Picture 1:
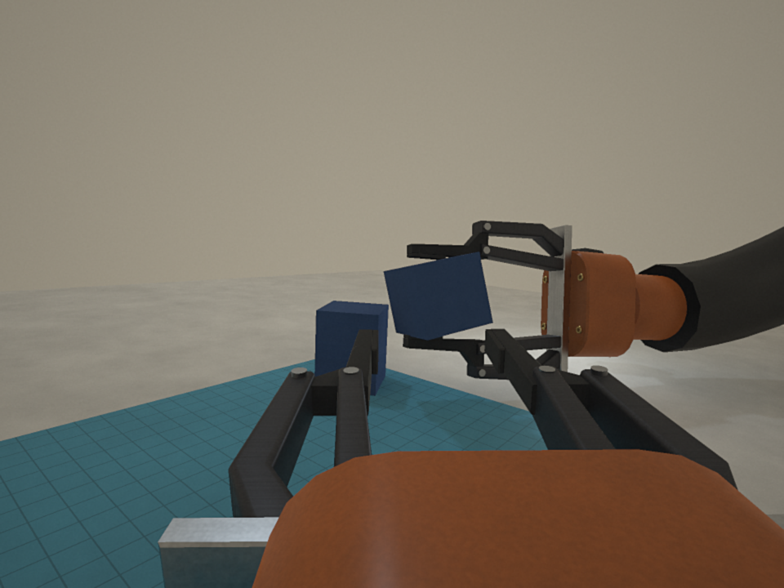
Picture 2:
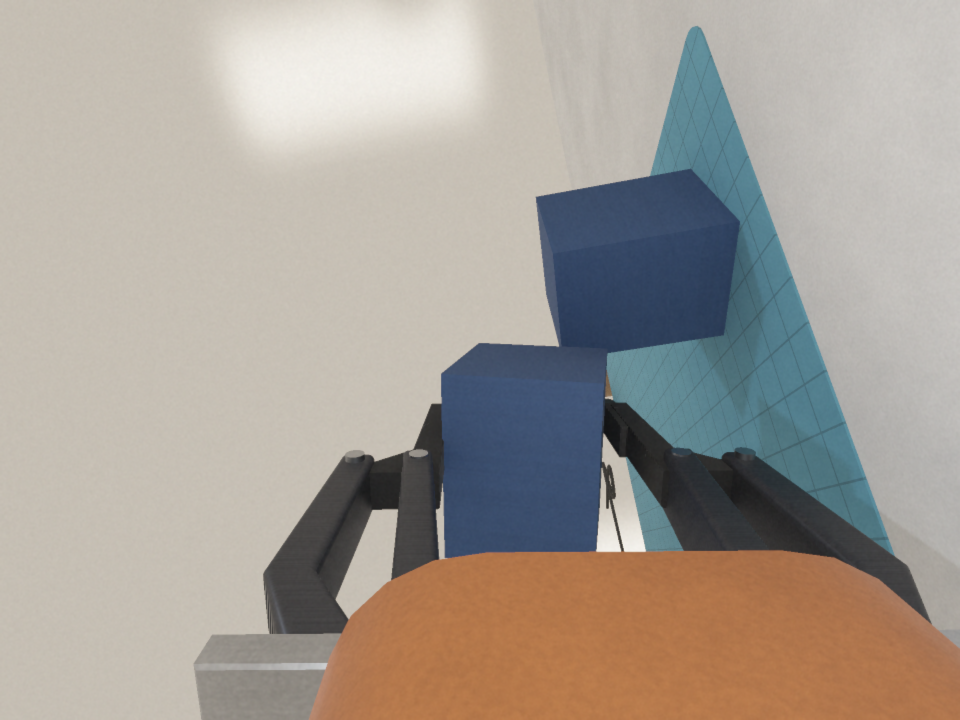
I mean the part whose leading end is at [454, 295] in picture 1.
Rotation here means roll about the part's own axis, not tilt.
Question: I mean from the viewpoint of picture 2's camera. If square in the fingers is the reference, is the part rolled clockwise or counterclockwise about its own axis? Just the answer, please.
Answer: clockwise
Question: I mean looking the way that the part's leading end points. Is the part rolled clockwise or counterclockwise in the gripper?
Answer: clockwise
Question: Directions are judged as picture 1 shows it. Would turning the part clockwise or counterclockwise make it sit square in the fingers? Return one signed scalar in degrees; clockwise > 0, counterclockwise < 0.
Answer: 15
